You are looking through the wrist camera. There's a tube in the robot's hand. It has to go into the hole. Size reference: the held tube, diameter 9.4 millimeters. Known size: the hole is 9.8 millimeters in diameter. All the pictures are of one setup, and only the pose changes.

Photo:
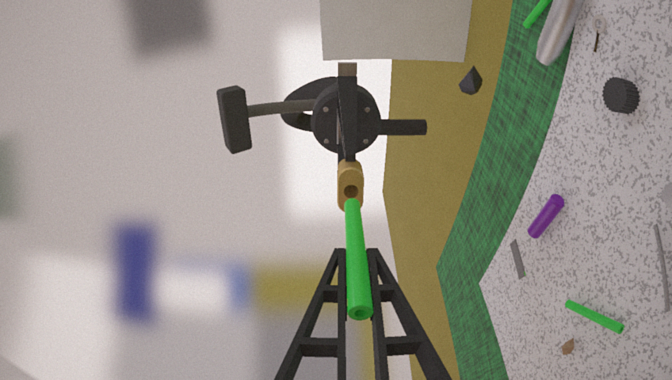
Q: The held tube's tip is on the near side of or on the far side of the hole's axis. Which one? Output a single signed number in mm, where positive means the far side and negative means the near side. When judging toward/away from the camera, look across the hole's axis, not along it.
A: 0.0

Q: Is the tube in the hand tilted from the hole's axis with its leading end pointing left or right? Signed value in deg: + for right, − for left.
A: 0
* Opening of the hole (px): (351, 191)
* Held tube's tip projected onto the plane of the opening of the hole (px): (351, 191)
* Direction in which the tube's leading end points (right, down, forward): [0.01, -0.43, 0.90]

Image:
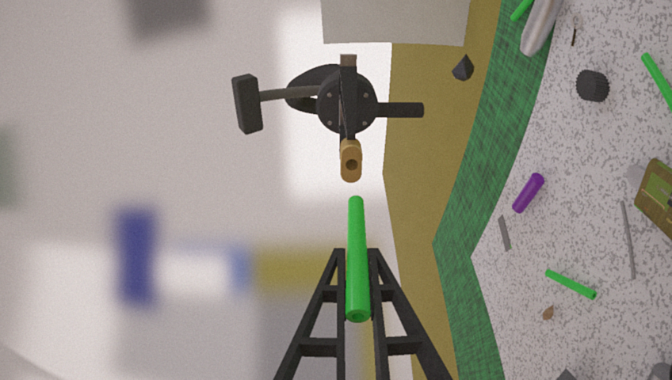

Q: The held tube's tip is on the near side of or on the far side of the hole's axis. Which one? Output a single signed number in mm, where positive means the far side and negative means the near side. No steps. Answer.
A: -5.1

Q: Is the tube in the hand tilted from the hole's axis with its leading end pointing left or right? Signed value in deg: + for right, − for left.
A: 2
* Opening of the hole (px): (351, 164)
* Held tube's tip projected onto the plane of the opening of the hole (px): (351, 158)
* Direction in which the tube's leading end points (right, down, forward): [0.04, -0.48, 0.88]

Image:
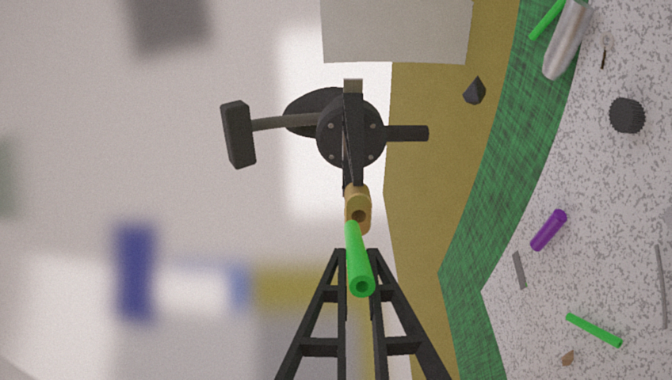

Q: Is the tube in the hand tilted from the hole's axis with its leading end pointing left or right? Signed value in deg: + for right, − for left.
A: -2
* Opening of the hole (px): (358, 216)
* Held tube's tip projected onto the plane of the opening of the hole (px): (350, 216)
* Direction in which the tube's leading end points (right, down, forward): [0.00, -0.11, 0.99]
